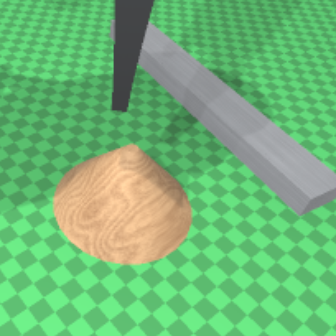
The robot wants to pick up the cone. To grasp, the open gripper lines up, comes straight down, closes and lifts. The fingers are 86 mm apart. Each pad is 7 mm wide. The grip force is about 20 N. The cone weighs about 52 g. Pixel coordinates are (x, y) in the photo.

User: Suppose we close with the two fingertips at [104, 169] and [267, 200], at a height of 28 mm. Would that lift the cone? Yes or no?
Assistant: No
